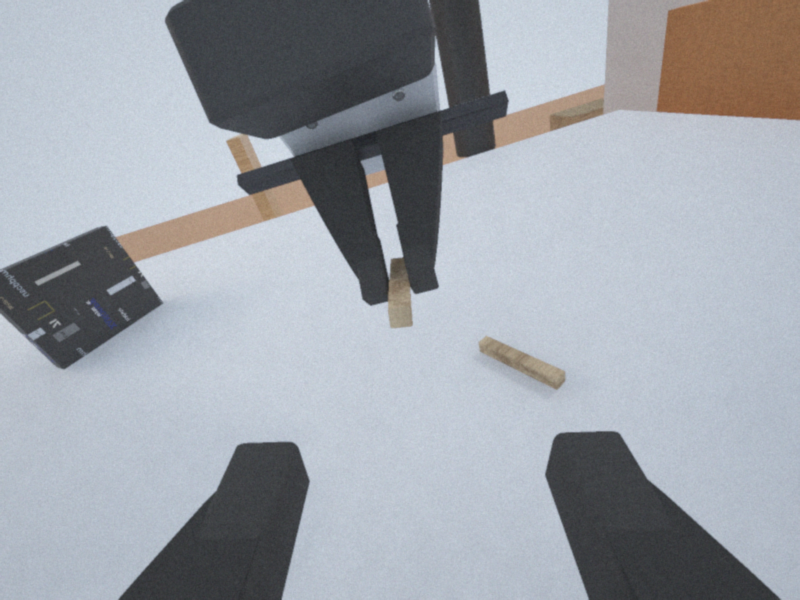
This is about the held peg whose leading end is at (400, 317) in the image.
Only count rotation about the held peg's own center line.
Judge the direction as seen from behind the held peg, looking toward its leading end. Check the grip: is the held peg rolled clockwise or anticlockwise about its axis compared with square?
anticlockwise

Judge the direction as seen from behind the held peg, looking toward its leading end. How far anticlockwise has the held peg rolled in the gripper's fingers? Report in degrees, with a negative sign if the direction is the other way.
9.1

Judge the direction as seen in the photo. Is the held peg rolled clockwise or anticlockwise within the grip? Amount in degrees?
9.1° clockwise

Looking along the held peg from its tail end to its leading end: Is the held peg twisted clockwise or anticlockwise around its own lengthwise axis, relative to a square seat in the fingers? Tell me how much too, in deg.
9.1° anticlockwise
